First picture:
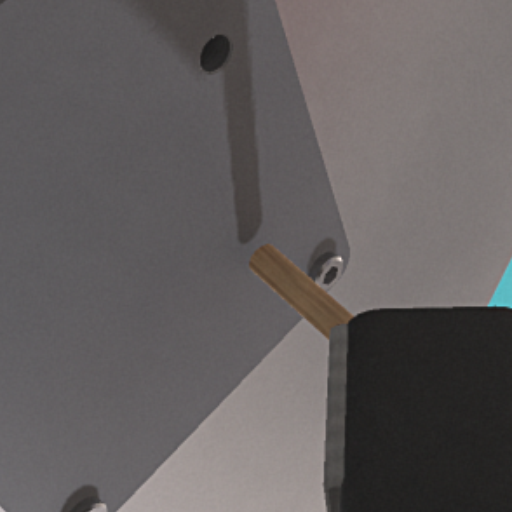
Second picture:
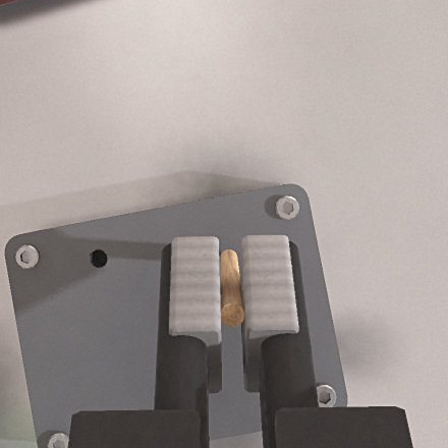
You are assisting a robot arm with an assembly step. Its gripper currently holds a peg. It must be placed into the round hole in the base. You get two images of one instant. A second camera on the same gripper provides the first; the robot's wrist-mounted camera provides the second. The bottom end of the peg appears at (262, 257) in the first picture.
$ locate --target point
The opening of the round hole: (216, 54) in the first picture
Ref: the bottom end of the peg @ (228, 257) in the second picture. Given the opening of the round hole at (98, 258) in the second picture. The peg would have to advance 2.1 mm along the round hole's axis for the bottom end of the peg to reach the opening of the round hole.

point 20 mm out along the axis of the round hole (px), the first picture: (357, 136)
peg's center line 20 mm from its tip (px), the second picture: (230, 278)
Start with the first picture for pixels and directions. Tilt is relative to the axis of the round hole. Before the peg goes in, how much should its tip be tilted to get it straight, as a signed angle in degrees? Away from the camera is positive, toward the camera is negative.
-4°
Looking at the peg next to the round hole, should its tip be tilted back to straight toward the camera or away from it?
Its tip should be tilted back toward the camera.
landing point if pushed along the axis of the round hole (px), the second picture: (228, 257)
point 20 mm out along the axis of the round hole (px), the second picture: (80, 268)
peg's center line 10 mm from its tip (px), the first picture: (313, 303)
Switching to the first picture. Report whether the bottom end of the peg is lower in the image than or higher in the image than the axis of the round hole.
lower
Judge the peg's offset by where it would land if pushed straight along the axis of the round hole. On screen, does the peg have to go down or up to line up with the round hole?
Up
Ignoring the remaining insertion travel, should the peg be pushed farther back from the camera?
No.
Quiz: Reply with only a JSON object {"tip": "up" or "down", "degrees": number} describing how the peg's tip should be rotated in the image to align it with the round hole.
{"tip": "down", "degrees": 5}
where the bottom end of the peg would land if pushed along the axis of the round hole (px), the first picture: (250, 249)
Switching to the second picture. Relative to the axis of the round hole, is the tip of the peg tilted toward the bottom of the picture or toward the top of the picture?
up
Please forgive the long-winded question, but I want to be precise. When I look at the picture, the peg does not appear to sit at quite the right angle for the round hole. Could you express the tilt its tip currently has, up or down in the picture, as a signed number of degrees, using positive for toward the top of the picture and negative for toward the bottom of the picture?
+6°
